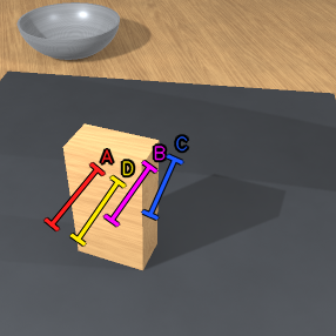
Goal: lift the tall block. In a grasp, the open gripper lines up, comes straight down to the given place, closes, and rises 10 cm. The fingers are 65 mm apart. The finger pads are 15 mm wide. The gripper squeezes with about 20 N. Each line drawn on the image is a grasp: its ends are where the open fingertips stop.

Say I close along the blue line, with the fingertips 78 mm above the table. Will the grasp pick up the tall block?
Yes.
